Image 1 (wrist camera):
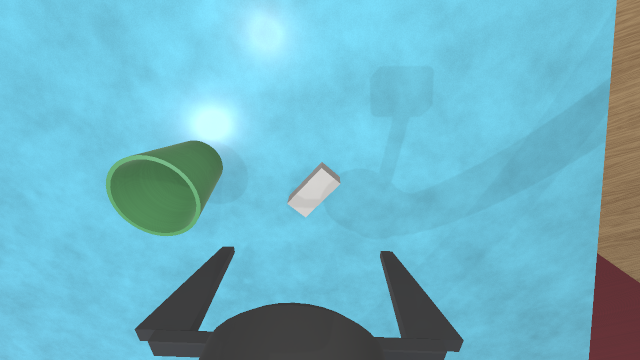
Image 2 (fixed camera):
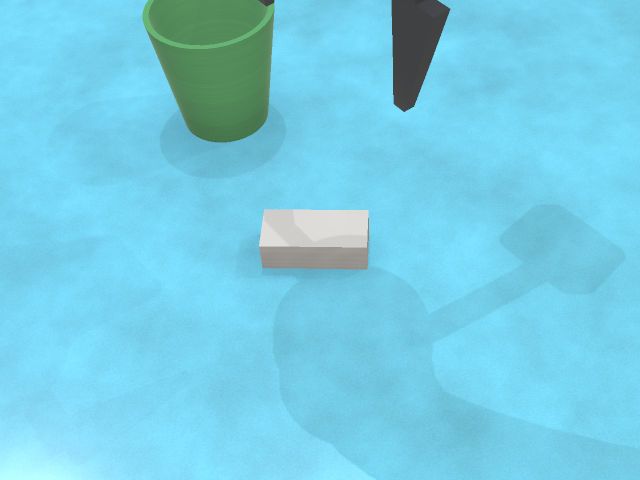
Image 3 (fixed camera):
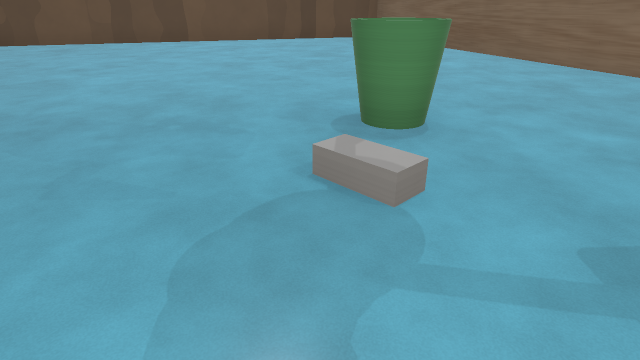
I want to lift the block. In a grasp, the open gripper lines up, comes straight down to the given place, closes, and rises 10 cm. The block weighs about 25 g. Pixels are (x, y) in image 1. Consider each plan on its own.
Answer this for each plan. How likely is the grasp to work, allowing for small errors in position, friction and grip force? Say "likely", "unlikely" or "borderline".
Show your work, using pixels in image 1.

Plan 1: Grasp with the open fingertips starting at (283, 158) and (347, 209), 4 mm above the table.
Way in: clear.
The fingers overlap it by 14 mm from their tips.
Width at the pads: 26 mm
Once gripped, the pads press on it head-on.
Weight: about 25 g
Center of mass: (313, 190), 5 mm horizontally from the middle of where it's gripped
The pads can hold that.
Answer: likely

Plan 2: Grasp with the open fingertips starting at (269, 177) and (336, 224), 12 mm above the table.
Way in: clear.
The fingers overlap it by 6 mm from their tips.
Width at the pads: 26 mm
Once gripped, the pads press on it head-on.
Weight: about 25 g
Center of mass: (313, 190), 18 mm horizontally from the middle of where it's gripped
The pads can hold that.
Answer: likely
